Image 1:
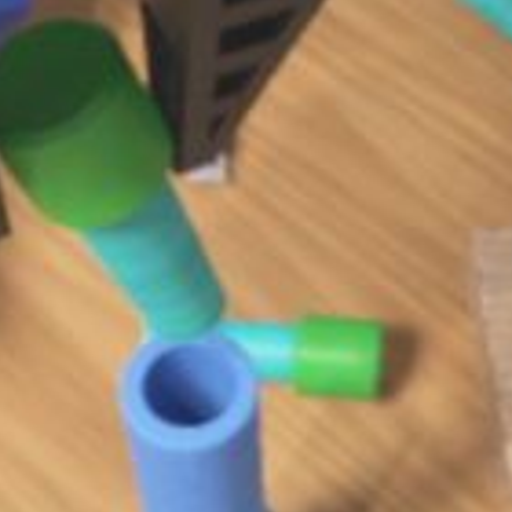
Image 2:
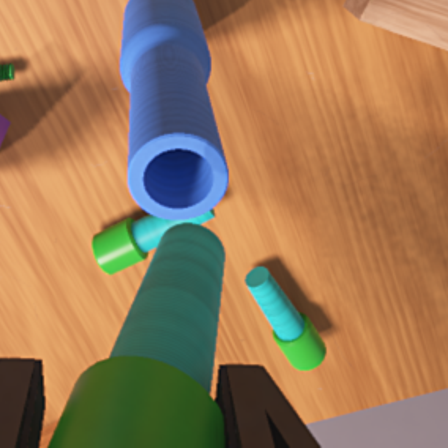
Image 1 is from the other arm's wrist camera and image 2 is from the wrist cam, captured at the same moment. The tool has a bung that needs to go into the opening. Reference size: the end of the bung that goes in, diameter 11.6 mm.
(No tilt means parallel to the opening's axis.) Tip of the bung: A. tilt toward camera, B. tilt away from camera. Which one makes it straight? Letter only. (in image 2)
A
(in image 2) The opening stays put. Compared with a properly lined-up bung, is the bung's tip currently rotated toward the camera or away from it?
The tip is rotated 7° away from the camera.
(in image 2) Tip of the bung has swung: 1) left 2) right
2
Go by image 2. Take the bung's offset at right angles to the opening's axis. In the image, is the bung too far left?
No
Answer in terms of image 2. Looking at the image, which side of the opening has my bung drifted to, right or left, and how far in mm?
Right, 0.8 mm
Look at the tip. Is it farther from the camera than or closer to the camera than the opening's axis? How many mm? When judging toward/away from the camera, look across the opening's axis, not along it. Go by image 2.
0.5 mm farther
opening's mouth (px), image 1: (189, 385)
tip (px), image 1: (187, 307)
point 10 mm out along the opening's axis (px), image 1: (184, 346)
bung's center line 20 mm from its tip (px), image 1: (131, 216)
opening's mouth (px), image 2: (178, 179)
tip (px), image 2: (191, 252)
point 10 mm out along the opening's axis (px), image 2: (182, 213)
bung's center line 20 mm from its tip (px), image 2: (165, 350)
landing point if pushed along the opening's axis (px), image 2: (182, 181)
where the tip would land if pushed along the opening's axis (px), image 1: (196, 385)
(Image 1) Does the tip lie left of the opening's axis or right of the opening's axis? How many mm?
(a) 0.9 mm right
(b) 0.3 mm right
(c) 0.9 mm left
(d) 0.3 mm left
a
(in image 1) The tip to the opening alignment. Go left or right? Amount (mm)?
0.9 mm left
